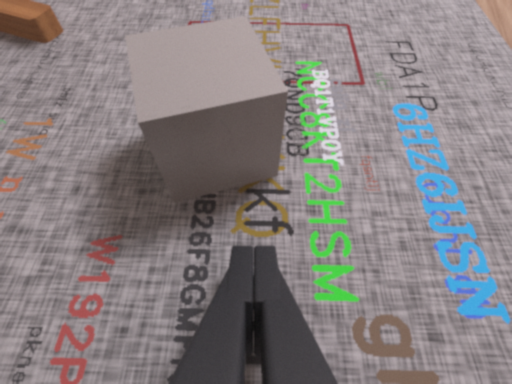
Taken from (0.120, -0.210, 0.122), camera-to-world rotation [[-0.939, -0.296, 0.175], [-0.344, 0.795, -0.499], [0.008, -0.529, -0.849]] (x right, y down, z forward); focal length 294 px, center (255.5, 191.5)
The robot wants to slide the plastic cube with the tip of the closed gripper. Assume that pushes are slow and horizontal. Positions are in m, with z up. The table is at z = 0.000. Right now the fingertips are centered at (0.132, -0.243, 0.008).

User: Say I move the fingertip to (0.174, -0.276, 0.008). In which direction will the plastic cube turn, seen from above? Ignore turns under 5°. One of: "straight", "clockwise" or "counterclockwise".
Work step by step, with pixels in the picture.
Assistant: The push goes from (253, 268) to (196, 174).
In the picture, it goes mostly up.
The center of mass is at (208, 112). Projected to the push's height, it's at (213, 139).
The push's line passes left of the center of mass.
Pushing up, left of the center of mass, turns it clockwise.
Answer: clockwise
